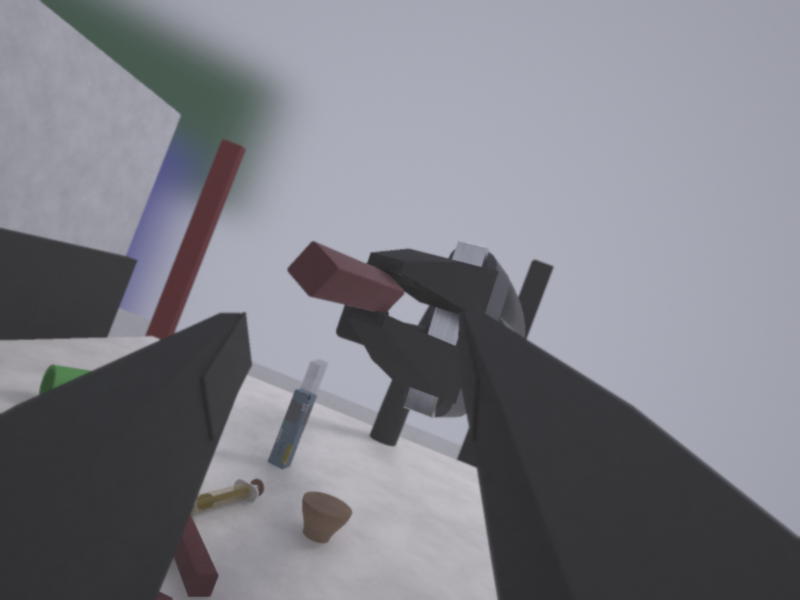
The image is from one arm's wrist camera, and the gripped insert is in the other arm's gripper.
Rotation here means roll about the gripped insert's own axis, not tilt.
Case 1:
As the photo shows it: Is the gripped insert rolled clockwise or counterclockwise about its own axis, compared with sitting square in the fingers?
clockwise
